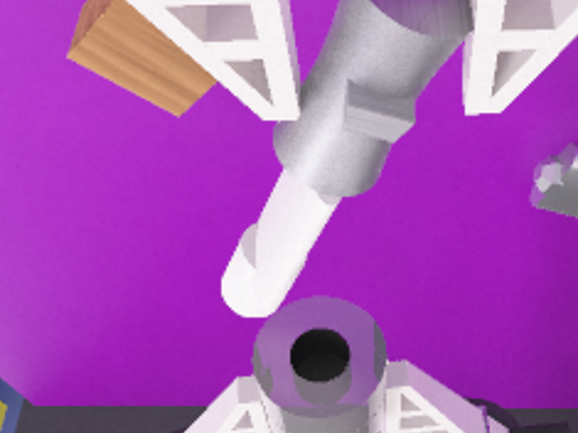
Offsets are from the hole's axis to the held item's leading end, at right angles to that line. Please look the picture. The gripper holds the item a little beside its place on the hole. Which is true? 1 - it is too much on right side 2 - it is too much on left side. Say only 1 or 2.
2

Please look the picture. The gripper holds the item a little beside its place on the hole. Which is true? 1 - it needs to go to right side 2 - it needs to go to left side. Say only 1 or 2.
1

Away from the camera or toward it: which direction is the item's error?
Away from the camera.

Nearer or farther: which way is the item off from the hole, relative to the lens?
Farther

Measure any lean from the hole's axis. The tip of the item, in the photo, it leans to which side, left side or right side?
left
